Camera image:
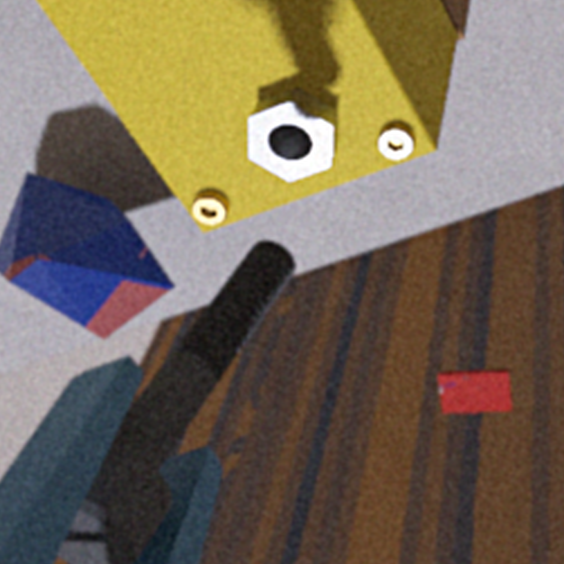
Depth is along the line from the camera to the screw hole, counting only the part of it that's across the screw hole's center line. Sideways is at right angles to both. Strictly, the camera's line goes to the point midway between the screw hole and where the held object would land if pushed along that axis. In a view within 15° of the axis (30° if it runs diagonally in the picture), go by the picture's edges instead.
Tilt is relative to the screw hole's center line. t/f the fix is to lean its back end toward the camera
true
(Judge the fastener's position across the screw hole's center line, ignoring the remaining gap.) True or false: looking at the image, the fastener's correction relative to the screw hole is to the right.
False
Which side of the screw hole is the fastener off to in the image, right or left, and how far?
Right, 5 mm
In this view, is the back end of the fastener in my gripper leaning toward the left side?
Yes
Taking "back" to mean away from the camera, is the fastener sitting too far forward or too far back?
too far back
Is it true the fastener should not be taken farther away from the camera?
Yes
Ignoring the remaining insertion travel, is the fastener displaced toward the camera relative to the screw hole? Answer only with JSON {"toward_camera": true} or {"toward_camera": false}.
{"toward_camera": false}
